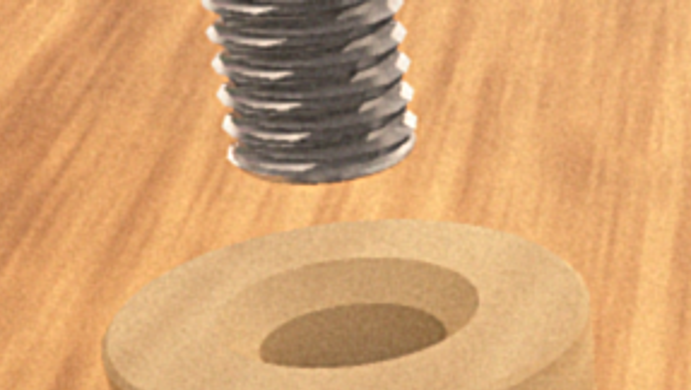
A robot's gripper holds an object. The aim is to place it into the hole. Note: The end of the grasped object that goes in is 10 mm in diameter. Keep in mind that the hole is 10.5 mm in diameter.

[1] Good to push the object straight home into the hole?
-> Yes. It's lined up and straight, so push it straight in.
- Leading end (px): [325, 153]
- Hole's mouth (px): [348, 309]
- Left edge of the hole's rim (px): [252, 321]
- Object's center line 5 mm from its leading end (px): [311, 60]
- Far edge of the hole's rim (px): [343, 272]
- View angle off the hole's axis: 66°
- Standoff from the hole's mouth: 9.0 mm
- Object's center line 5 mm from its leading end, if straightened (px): [311, 60]
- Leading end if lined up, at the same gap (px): [325, 153]
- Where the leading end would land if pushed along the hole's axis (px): [348, 309]
